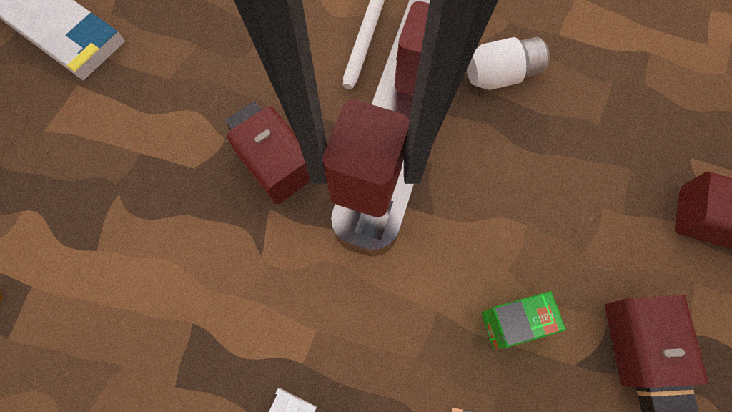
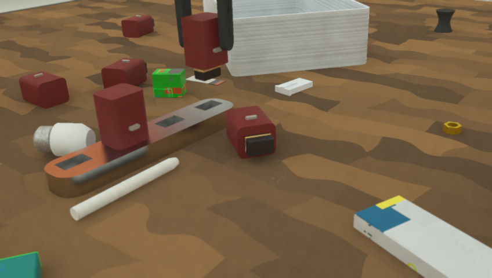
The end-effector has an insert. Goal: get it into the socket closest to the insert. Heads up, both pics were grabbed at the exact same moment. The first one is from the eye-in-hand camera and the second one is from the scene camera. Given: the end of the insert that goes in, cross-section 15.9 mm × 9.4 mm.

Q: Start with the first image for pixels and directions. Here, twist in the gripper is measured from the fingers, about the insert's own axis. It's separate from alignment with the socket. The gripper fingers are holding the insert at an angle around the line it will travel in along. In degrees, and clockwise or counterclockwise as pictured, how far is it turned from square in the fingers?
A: 19 degrees, clockwise

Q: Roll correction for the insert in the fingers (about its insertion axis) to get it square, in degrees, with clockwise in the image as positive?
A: -19°

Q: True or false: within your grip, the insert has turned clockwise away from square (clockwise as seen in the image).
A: True

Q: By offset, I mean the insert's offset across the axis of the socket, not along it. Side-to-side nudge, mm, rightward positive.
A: 3.4 mm

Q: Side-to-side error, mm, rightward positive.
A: -3.4 mm

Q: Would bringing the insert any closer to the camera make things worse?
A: No

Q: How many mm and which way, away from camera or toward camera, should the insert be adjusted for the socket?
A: 3.4 mm toward the camera.

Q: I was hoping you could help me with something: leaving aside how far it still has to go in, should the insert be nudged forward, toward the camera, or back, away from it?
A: forward
